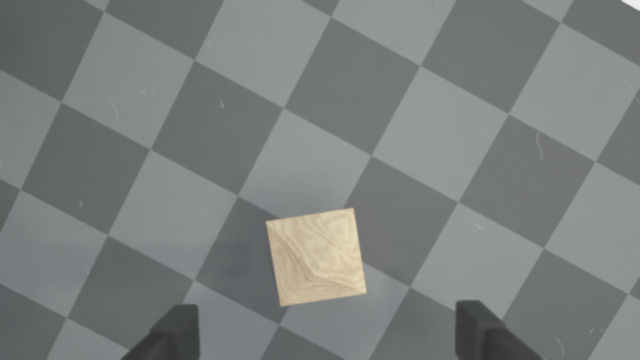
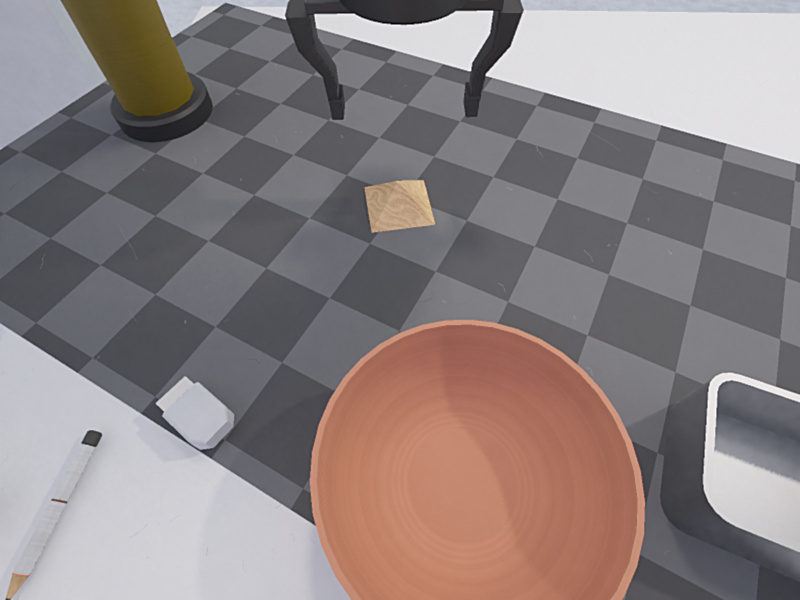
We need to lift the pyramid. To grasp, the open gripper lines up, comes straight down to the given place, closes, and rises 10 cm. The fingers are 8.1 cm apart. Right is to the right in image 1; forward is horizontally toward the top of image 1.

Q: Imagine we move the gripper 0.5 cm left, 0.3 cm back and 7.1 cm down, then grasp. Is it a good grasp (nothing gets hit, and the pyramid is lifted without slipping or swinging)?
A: No.

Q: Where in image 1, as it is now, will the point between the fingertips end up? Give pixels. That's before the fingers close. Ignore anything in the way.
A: [316, 264]

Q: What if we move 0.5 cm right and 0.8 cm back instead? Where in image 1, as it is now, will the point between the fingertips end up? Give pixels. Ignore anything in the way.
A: [341, 352]

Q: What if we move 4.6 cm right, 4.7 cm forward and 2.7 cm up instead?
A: [535, 192]

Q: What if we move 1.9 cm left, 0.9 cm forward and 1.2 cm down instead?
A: [271, 285]

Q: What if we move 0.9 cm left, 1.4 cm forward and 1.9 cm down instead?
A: [301, 265]

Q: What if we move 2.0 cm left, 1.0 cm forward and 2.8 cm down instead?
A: [275, 269]

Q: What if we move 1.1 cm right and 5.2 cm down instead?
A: [347, 271]

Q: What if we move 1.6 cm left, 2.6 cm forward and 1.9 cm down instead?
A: [283, 235]
